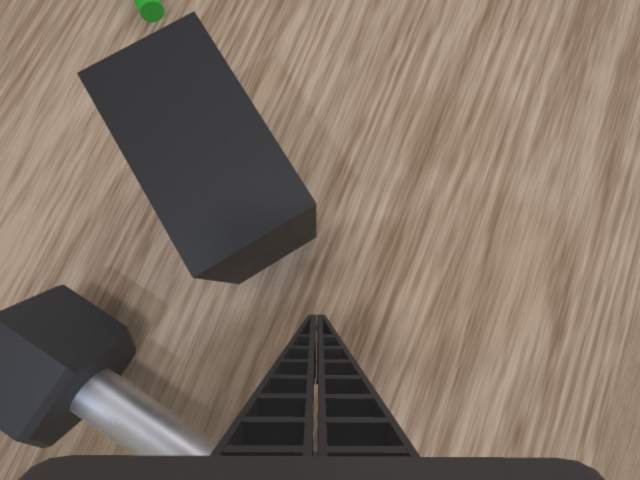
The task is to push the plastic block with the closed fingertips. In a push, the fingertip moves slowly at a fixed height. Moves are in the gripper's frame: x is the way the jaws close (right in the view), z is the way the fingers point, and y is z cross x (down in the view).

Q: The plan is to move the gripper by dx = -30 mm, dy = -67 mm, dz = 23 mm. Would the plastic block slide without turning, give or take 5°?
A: No.

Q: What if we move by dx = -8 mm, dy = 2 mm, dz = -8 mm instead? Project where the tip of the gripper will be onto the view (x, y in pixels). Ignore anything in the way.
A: (297, 345)

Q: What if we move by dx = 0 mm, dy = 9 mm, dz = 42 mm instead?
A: (316, 316)

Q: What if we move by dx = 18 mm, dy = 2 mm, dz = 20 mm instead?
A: (351, 319)

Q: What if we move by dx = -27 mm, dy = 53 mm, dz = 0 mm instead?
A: (259, 437)

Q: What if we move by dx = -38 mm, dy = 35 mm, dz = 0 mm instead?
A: (233, 402)

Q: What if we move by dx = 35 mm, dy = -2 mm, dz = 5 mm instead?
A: (393, 324)

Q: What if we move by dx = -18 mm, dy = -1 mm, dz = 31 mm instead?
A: (282, 305)

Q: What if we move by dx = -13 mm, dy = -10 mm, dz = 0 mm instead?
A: (286, 311)
